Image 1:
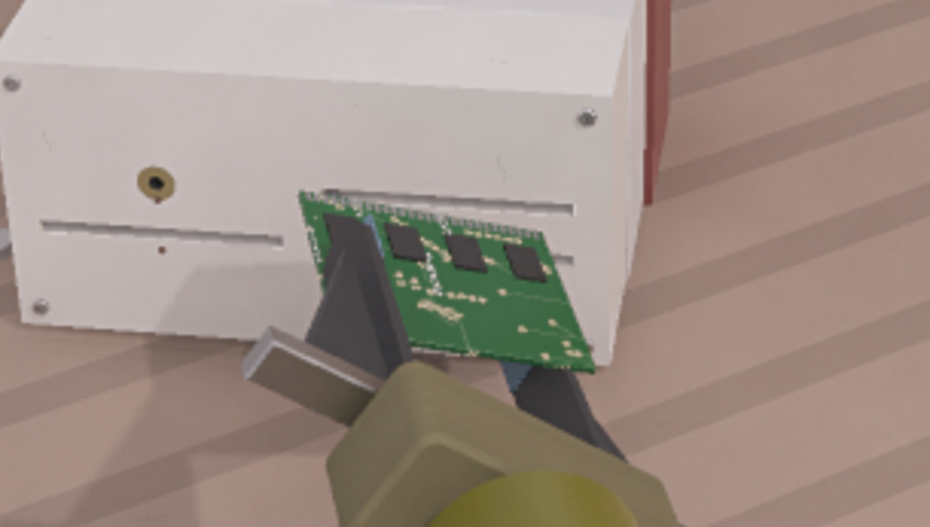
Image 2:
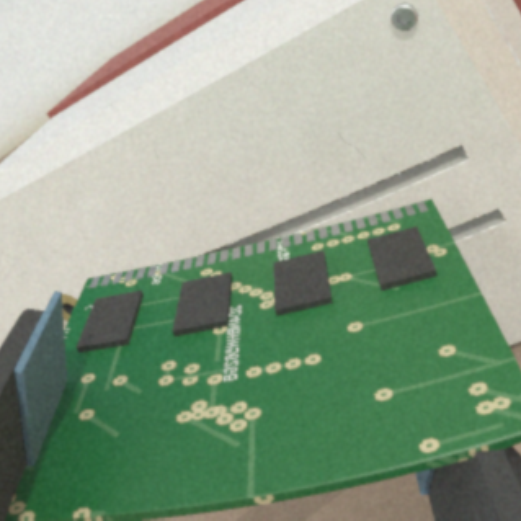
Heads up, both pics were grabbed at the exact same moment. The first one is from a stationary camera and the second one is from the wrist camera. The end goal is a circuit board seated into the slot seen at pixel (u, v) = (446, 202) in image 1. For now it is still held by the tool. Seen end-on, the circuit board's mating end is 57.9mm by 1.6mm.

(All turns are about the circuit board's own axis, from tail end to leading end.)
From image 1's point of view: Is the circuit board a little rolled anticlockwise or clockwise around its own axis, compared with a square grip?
anticlockwise
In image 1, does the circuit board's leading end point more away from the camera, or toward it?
away
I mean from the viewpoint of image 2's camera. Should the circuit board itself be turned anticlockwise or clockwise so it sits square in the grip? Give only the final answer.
clockwise
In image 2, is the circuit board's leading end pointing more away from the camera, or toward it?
away
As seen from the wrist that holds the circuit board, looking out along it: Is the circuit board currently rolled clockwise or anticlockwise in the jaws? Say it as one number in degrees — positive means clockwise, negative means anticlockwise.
-18
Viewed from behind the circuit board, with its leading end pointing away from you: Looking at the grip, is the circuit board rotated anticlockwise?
yes
